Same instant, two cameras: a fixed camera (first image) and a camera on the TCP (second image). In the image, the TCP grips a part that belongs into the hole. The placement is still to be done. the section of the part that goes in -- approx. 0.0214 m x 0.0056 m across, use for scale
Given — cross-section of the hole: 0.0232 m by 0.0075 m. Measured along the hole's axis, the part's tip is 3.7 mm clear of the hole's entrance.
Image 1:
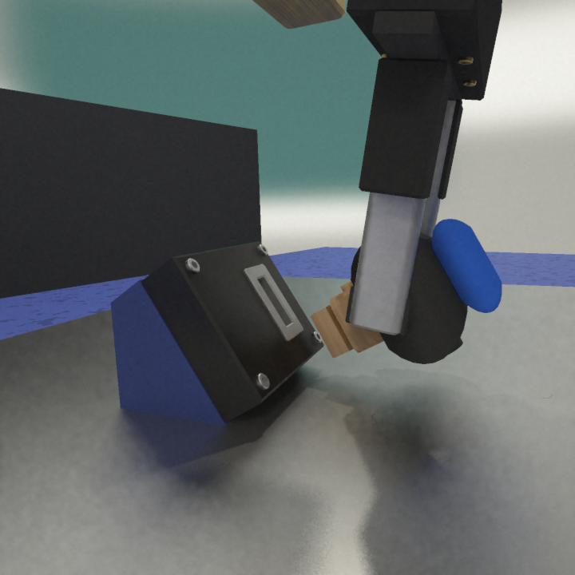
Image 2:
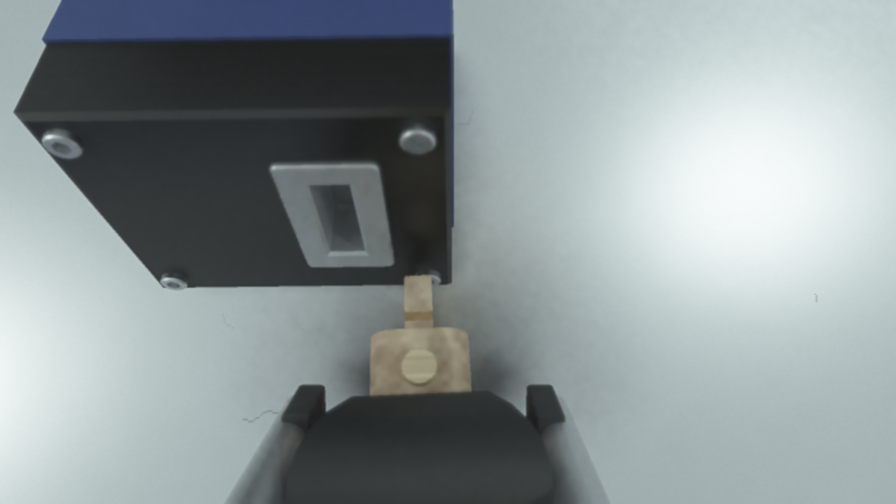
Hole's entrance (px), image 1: (275, 300)
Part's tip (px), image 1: (323, 335)
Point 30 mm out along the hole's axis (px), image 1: (332, 263)
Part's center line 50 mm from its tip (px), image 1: (425, 283)
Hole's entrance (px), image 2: (338, 223)
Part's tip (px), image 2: (419, 295)
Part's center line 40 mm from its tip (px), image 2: (423, 482)
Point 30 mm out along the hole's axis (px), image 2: (324, 369)
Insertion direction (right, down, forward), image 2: [-0.01, -0.85, 0.52]
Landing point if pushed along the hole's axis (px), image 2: (419, 281)
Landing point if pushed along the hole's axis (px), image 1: (316, 339)
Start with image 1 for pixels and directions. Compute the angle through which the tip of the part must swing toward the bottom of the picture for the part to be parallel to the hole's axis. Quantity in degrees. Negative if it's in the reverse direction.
3
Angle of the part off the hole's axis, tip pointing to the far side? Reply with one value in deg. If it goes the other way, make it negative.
-2
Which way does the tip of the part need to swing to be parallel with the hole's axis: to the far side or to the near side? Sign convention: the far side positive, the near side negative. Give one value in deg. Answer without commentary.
2
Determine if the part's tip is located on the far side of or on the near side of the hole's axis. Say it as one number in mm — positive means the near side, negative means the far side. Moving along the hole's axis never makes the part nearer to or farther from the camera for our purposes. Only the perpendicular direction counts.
-15
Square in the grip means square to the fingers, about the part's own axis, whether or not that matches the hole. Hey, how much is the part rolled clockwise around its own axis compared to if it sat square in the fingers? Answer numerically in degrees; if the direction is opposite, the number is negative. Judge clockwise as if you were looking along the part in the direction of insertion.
1
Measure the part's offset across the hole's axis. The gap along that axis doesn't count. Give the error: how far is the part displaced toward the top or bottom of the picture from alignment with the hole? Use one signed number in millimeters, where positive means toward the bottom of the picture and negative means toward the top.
+24 mm
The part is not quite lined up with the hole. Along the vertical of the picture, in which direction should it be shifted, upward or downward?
Upward
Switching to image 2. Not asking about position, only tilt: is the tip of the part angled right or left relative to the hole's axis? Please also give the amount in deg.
Left, 2°
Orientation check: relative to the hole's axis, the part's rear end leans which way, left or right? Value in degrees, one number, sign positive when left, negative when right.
-2
